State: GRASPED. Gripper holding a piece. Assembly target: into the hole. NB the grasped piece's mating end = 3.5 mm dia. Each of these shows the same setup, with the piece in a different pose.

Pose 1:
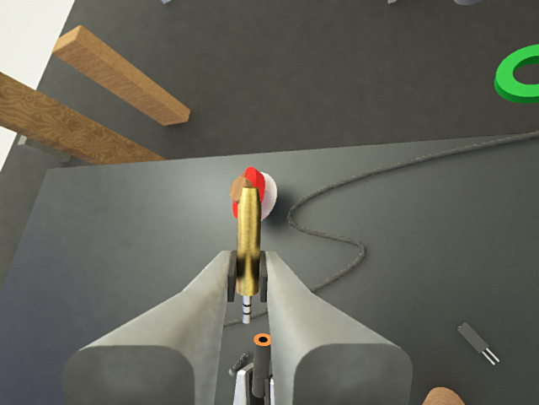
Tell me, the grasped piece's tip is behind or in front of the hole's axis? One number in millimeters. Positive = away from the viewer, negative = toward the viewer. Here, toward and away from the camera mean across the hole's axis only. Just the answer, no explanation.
2.8
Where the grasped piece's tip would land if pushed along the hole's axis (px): [245, 334]
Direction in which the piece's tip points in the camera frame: [-0.04, 0.98, 0.18]

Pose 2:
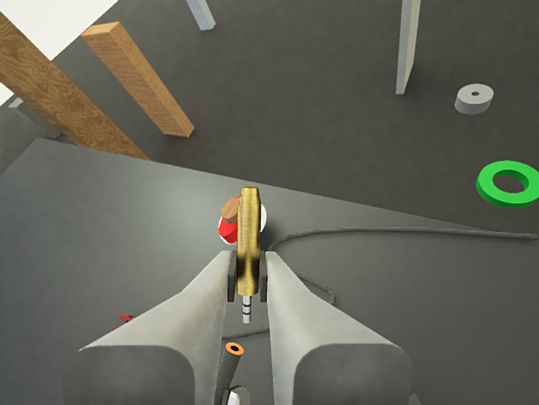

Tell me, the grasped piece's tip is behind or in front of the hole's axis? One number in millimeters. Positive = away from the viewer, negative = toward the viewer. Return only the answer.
1.7
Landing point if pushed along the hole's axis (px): [237, 347]
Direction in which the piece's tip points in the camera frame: [-0.04, 0.98, 0.18]

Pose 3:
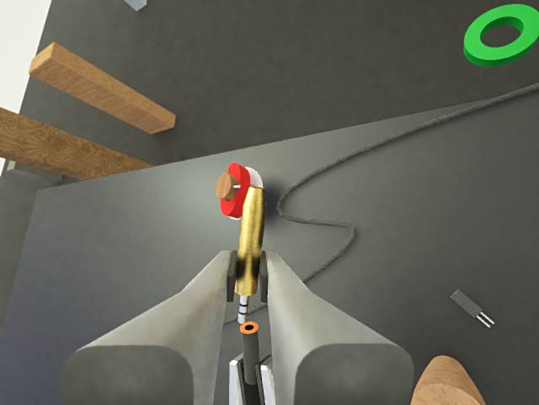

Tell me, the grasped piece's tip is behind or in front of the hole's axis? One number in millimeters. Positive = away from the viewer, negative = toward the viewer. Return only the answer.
1.1
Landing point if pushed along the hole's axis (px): [242, 326]
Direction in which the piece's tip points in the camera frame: [-0.12, 0.98, 0.16]

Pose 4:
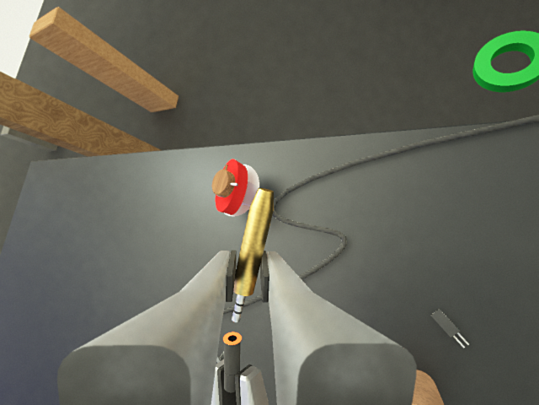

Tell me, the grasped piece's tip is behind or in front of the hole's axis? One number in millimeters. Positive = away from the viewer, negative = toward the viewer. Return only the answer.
-0.2
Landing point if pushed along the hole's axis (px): [235, 338]
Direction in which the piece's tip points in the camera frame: [-0.23, 0.96, 0.18]

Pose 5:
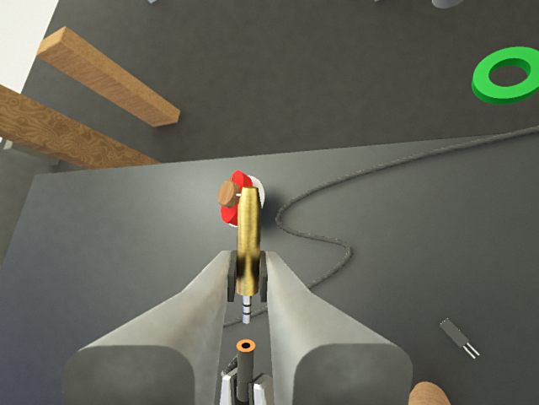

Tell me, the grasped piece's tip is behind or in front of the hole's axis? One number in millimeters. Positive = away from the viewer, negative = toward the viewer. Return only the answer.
0.0
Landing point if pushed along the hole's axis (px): [245, 345]
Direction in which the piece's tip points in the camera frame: [-0.04, 0.98, 0.18]

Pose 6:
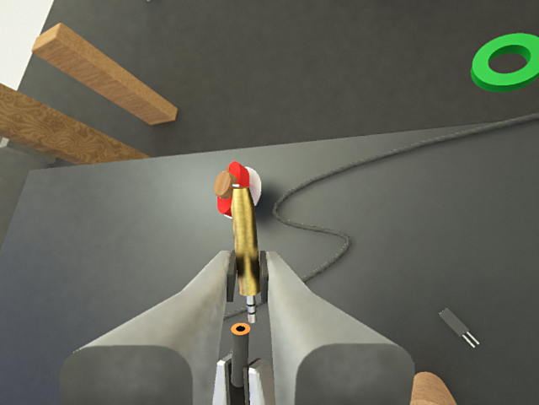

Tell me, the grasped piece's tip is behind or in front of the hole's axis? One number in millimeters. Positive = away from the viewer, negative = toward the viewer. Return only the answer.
2.5
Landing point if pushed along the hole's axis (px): [252, 325]
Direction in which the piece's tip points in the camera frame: [0.07, 0.98, 0.19]

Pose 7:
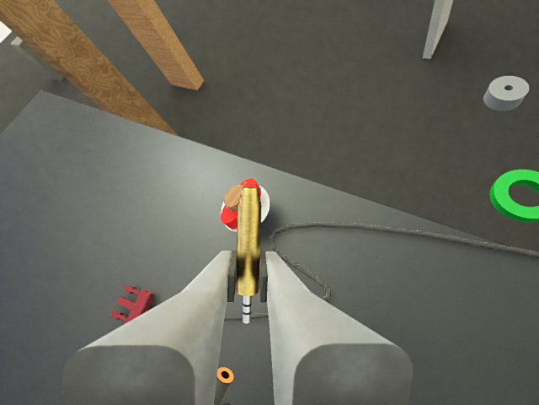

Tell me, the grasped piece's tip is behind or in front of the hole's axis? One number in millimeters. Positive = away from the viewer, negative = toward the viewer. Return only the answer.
0.1
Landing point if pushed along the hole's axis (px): [222, 373]
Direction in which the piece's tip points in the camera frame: [-0.04, 0.98, 0.18]
